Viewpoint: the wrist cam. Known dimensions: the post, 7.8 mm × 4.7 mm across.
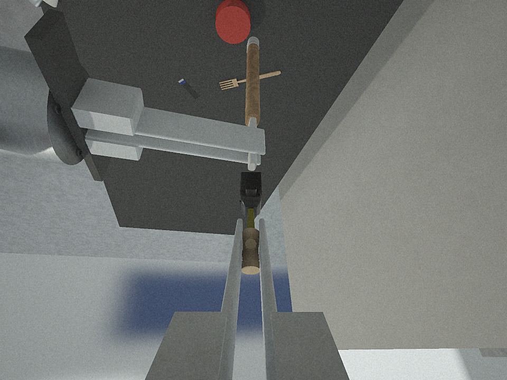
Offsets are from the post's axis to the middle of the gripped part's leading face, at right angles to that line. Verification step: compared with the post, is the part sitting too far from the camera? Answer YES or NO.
YES

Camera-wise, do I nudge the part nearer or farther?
nearer

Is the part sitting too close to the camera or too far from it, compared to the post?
Too far

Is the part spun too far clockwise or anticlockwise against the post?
anticlockwise

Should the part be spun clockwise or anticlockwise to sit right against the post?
clockwise
